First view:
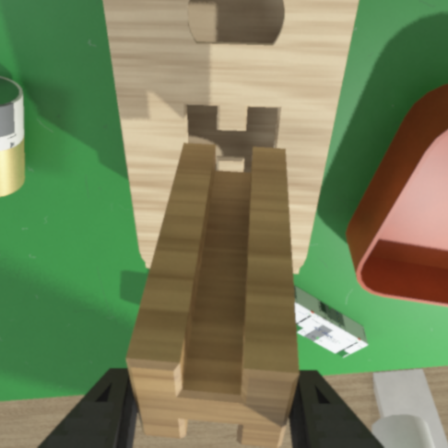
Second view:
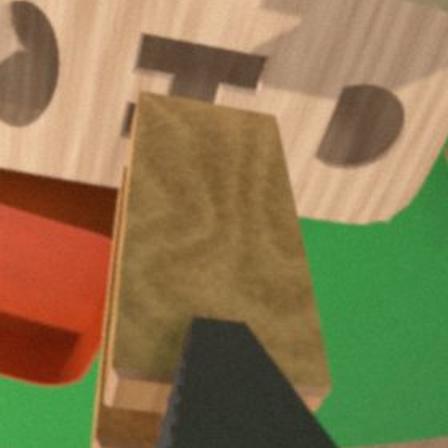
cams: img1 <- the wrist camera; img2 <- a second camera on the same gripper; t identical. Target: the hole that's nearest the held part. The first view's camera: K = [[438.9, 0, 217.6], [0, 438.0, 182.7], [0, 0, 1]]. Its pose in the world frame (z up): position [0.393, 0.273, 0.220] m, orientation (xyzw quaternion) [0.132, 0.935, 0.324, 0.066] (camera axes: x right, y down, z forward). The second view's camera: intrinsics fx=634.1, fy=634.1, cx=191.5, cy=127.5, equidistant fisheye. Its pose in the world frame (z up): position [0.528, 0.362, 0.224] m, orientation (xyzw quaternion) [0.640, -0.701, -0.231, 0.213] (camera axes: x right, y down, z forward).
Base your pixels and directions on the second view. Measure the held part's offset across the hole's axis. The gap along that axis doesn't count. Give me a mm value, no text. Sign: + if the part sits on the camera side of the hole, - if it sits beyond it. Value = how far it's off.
-1
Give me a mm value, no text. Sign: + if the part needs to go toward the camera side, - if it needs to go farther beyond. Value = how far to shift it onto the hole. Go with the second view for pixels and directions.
1
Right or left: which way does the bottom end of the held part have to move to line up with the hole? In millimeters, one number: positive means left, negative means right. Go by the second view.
0
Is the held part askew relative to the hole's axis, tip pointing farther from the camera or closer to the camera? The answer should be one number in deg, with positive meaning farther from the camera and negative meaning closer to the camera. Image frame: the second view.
3
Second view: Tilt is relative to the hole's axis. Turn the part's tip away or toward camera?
toward
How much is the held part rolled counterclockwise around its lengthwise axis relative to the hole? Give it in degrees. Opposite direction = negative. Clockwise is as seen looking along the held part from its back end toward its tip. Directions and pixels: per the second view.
0
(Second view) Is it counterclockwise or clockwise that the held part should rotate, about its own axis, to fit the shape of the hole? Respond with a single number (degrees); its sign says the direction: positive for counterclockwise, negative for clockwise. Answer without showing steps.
0
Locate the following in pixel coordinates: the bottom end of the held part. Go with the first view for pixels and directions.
(232, 183)
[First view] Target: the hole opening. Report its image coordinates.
(230, 145)
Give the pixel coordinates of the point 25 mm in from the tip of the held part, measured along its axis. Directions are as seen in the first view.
(228, 230)
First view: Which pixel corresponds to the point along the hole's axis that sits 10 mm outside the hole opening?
(230, 159)
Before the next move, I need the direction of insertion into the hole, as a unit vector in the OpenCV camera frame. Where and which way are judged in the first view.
[0.04, -0.62, 0.78]
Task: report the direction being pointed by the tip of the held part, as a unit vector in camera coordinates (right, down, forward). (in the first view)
[0.09, -0.62, 0.78]
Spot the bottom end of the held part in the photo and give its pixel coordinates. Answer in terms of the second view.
(193, 155)
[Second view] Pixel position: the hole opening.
(192, 98)
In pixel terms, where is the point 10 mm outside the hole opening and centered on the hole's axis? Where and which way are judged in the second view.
(193, 118)
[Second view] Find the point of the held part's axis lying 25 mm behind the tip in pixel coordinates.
(195, 218)
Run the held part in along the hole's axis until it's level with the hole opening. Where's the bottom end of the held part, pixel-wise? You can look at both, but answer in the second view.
(193, 101)
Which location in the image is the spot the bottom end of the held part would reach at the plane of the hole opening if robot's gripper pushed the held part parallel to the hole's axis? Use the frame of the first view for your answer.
(233, 145)
